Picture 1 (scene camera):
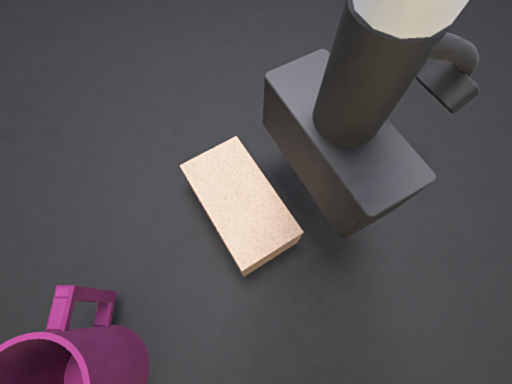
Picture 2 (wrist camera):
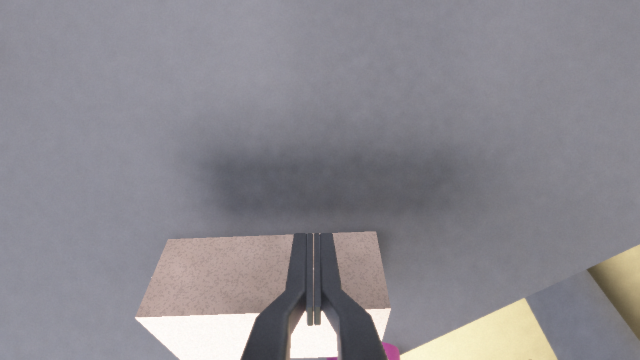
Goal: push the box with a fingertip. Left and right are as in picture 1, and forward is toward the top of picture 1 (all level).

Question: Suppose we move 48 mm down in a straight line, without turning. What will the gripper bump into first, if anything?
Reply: The table
